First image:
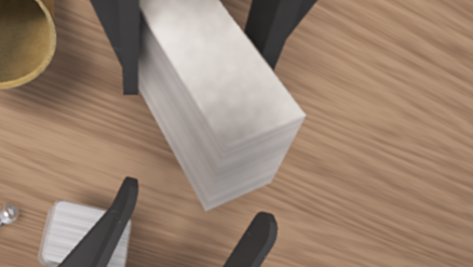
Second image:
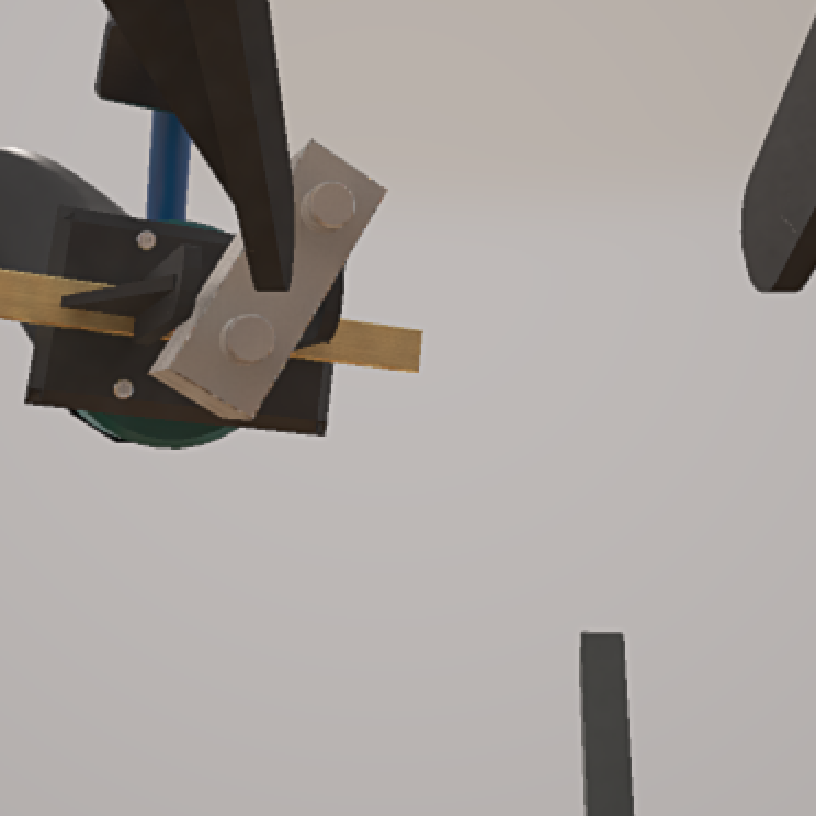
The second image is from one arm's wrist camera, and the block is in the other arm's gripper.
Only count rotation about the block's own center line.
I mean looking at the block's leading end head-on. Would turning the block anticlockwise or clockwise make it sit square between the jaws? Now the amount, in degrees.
anticlockwise, 24.1°
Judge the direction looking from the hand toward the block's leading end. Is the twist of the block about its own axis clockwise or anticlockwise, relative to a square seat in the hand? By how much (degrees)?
anticlockwise, 24.1°
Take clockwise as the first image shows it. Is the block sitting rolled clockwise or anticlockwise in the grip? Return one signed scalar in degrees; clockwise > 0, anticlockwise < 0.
-24.1
